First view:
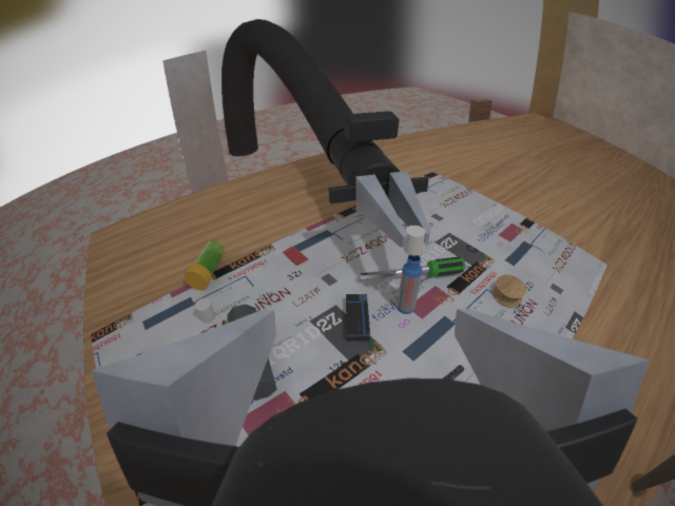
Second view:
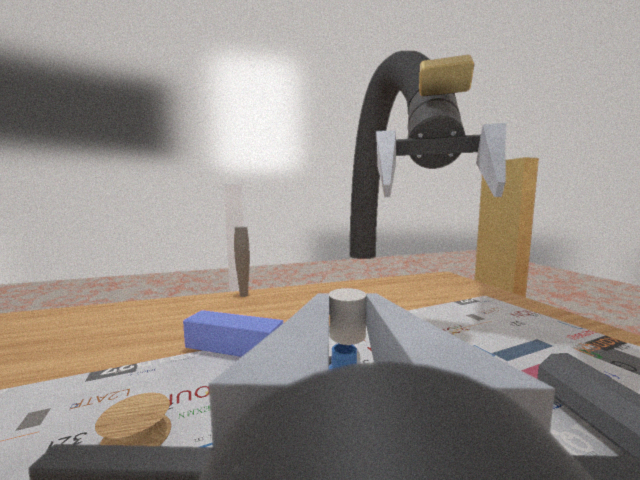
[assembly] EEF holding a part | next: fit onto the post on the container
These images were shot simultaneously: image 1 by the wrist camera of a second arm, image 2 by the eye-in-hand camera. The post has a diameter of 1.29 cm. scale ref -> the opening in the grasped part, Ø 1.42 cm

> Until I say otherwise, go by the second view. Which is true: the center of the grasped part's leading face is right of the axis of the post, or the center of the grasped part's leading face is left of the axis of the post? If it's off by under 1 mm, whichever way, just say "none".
right
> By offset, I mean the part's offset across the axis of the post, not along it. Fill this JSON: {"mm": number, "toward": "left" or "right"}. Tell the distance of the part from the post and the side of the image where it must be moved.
{"mm": 1.6, "toward": "left"}
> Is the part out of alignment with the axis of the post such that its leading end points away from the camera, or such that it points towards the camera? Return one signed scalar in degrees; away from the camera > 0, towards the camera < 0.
1
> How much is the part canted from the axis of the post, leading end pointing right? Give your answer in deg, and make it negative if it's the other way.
1
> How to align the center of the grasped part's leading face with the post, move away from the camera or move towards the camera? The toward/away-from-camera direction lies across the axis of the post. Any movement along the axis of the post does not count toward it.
away
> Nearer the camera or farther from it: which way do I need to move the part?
Farther from it.
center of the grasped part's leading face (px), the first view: (412, 249)
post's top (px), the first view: (414, 257)
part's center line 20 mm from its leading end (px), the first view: (415, 232)
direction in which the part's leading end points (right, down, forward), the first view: [0.02, 0.78, 0.62]
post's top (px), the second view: (344, 348)
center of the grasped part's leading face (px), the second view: (347, 336)
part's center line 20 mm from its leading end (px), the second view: (347, 297)
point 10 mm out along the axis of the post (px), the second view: (344, 329)
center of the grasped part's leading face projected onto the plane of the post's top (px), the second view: (347, 351)
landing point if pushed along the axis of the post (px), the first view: (411, 256)
